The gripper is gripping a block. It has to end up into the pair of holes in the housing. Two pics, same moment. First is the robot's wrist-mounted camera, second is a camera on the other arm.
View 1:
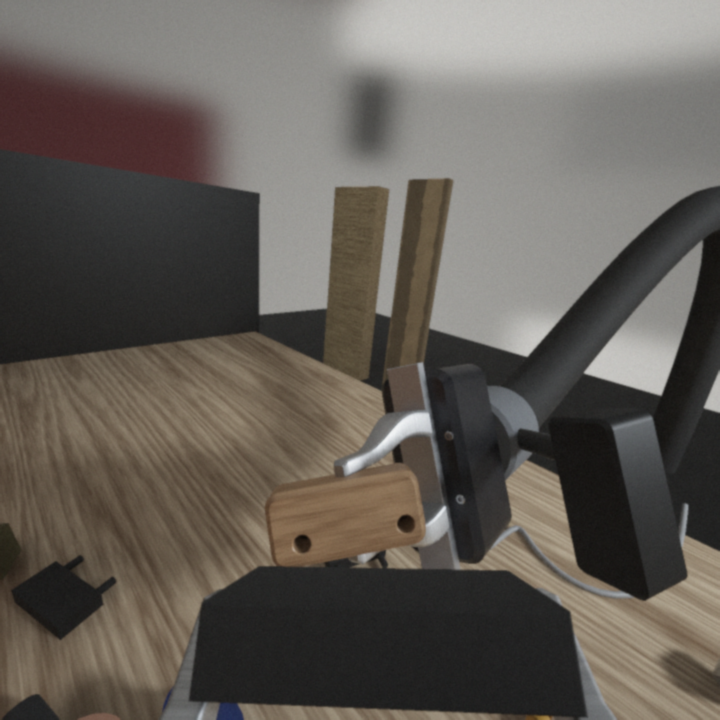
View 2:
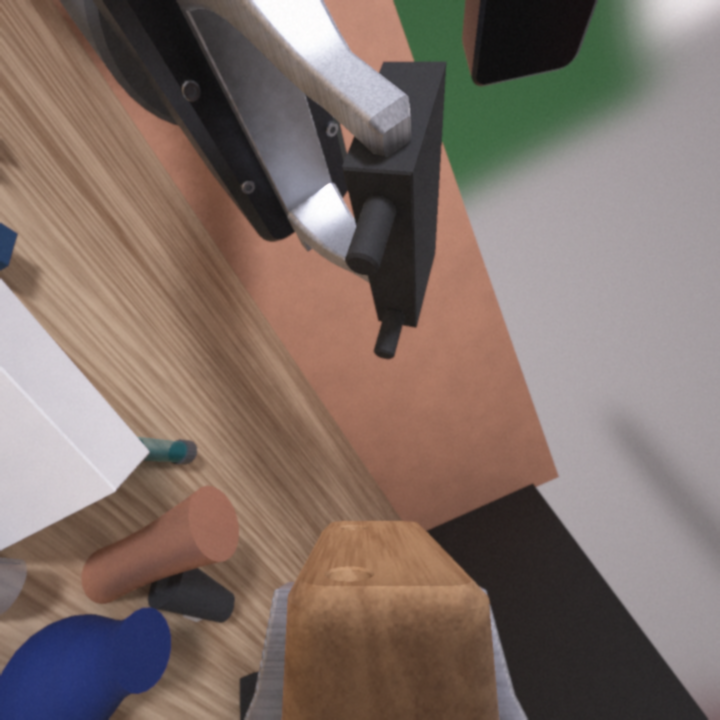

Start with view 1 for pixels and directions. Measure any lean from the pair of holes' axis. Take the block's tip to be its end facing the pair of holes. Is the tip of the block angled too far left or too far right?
Too far right

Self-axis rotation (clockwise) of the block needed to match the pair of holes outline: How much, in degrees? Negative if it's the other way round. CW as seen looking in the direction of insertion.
-10

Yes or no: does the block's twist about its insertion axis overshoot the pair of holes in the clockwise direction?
Yes

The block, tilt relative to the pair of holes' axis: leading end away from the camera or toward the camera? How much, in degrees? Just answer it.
Away, 16°

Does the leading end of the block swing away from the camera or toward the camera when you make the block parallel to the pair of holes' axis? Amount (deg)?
Toward, 16°

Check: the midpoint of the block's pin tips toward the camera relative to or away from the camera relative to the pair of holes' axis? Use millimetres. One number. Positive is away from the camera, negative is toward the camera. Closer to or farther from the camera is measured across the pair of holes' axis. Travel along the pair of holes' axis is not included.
-5.3

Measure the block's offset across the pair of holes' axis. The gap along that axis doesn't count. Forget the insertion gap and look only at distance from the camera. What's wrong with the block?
Too close to the camera.
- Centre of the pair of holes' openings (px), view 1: [354, 534]
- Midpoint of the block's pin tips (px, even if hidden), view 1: [381, 583]
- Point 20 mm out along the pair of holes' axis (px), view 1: [356, 557]
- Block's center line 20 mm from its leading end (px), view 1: [381, 607]
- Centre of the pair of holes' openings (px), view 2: [352, 544]
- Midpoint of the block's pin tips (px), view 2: [374, 321]
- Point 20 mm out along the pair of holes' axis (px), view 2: [352, 448]
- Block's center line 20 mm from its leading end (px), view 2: [395, 251]
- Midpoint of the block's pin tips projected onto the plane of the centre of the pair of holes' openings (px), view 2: [377, 552]
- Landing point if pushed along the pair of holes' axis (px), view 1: [368, 518]

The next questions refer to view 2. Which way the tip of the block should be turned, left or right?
It should be turned to the right.
